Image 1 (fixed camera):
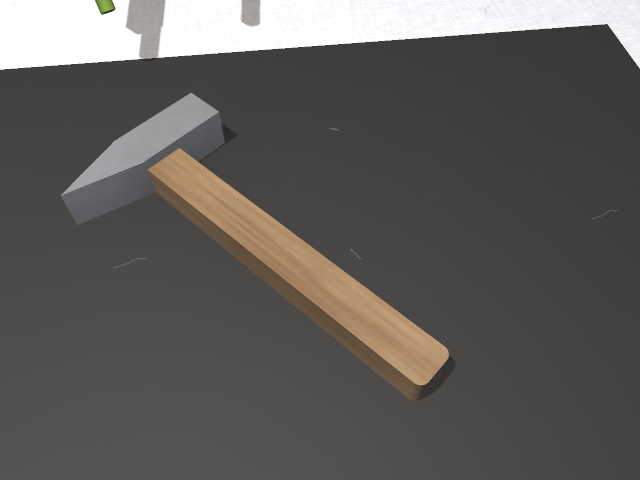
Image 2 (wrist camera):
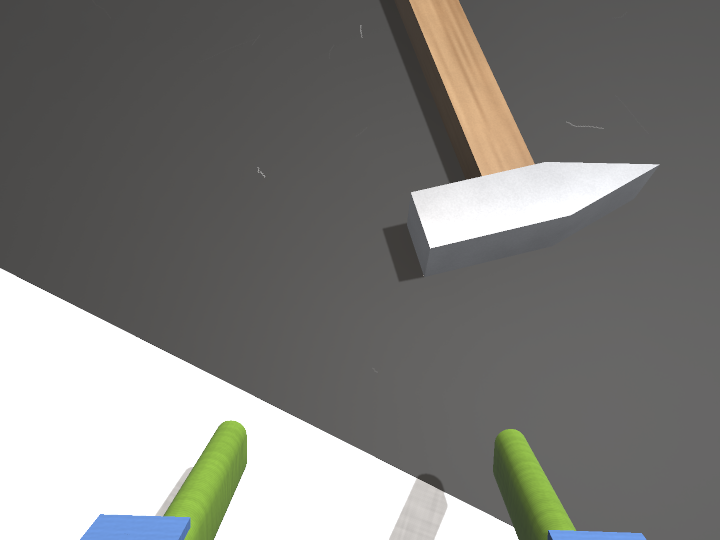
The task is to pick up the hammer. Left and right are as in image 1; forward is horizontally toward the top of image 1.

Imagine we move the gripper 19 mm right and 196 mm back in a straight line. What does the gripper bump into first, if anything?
Nothing
